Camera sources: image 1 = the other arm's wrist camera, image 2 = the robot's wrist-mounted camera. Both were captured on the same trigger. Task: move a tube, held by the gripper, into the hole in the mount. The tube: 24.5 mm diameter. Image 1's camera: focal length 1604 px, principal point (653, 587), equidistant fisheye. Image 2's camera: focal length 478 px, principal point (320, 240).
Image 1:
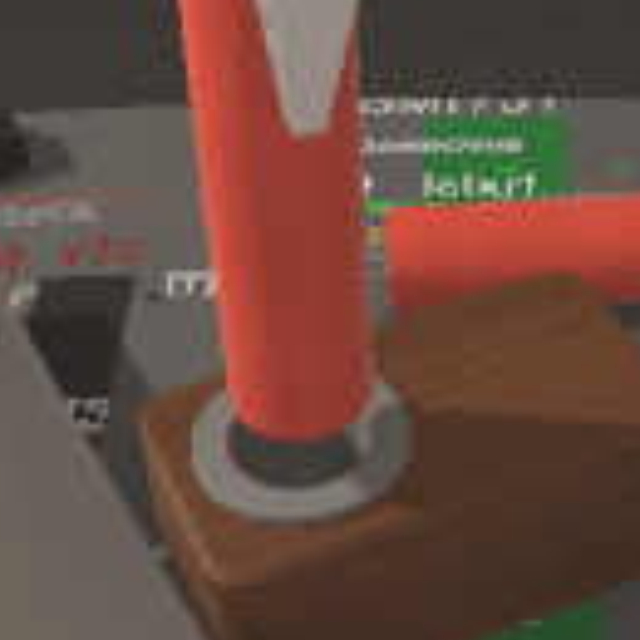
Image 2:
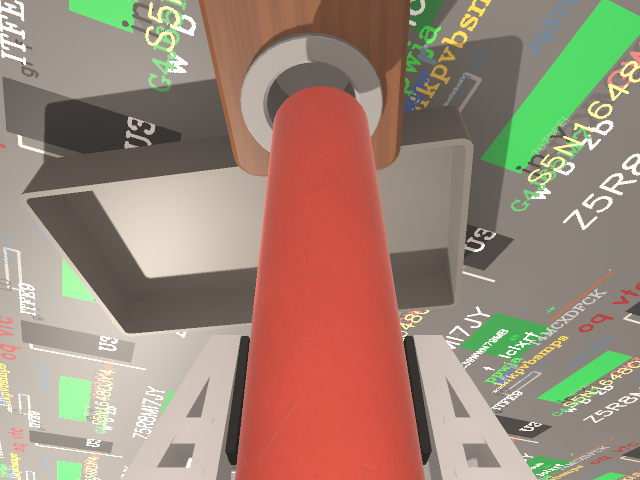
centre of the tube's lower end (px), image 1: (302, 389)
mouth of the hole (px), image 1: (300, 434)
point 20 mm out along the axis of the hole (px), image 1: (291, 349)
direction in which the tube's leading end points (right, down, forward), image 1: [-0.08, 0.63, 0.77]
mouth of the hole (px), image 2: (311, 107)
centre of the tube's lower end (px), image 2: (320, 130)
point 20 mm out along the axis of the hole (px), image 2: (310, 149)
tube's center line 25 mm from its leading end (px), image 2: (322, 192)
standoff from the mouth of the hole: 0.013 m
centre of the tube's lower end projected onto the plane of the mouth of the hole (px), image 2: (320, 105)
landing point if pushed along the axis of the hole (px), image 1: (308, 442)
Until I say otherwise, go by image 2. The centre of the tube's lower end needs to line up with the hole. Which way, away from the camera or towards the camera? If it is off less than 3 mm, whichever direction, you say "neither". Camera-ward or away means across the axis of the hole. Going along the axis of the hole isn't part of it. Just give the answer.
neither
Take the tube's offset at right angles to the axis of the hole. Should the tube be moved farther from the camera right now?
Yes
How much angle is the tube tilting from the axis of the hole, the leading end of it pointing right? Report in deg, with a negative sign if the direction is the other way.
-1
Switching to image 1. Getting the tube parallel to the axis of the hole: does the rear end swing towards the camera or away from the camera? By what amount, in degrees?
1° away
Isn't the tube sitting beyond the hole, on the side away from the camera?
No
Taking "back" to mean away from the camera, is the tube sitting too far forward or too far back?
too far forward
